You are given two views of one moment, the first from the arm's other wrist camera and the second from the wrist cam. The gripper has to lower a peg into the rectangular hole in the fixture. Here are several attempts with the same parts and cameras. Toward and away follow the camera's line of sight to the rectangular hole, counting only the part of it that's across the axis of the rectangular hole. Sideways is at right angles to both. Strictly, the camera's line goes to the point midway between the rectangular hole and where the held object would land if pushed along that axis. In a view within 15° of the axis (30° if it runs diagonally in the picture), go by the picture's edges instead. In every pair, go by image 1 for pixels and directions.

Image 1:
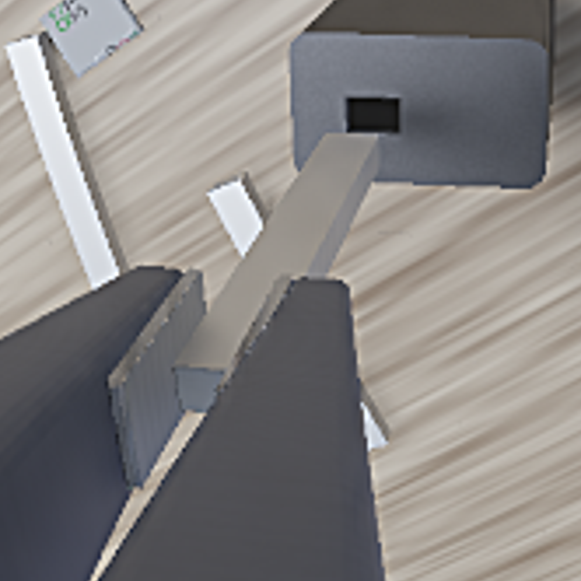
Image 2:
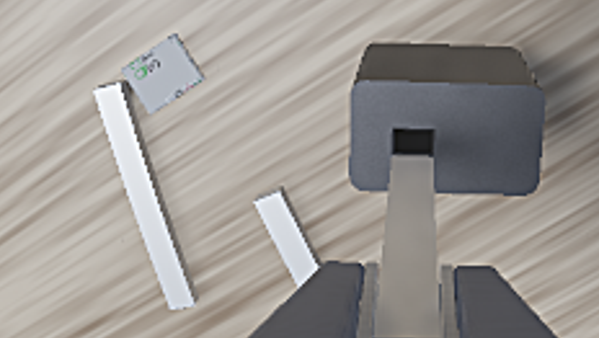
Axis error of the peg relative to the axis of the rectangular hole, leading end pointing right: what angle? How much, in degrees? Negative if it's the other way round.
0
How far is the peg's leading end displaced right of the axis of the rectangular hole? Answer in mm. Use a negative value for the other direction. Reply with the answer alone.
0.0
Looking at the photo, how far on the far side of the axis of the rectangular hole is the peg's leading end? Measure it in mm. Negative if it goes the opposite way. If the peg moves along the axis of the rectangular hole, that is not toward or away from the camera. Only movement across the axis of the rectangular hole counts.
0.0
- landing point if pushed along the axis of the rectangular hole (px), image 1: (373, 115)

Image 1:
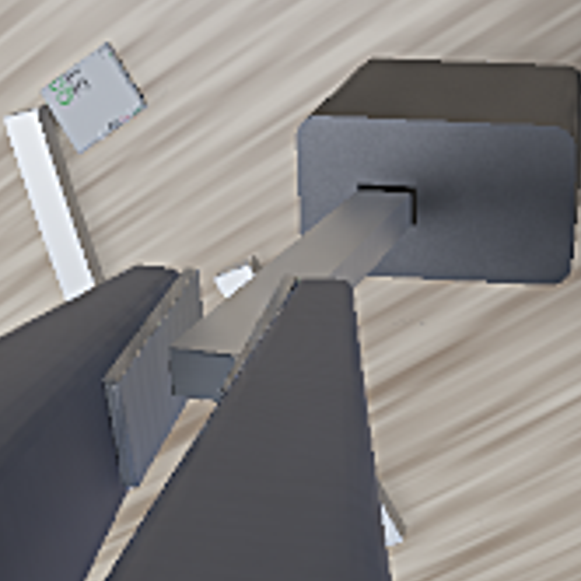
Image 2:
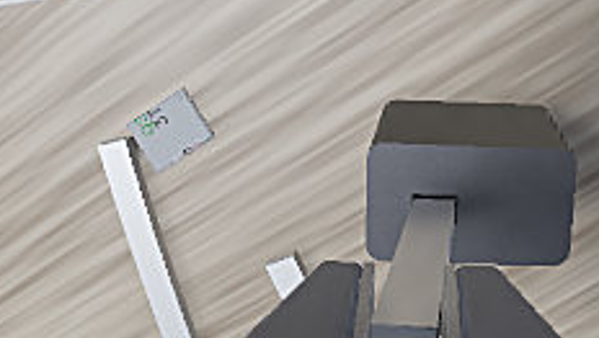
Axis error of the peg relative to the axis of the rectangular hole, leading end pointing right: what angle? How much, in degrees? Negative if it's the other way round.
5
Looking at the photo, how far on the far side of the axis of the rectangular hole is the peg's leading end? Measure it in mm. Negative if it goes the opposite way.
-0.1
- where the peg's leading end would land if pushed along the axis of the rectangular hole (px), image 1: (386, 204)

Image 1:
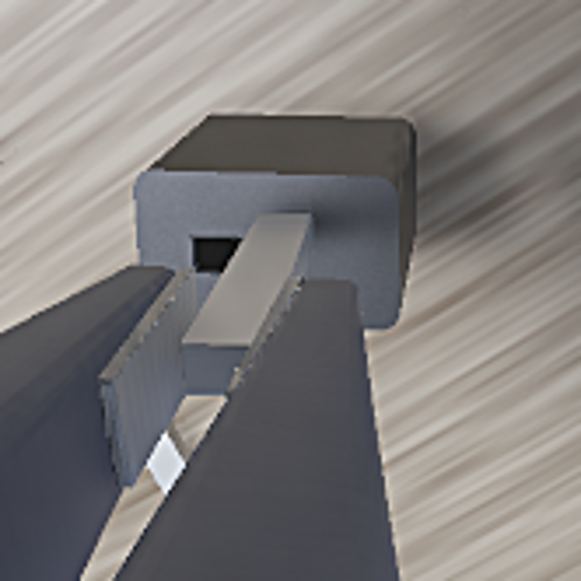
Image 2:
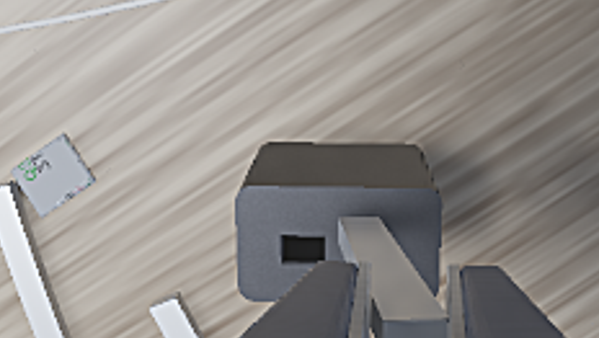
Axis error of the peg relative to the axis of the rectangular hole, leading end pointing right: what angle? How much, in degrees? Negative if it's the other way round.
-5
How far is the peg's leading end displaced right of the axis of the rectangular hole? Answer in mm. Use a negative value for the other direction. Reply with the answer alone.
12.3
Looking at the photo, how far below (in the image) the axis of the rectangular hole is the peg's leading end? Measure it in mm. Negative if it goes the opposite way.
-5.6
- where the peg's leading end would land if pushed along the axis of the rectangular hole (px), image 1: (289, 224)
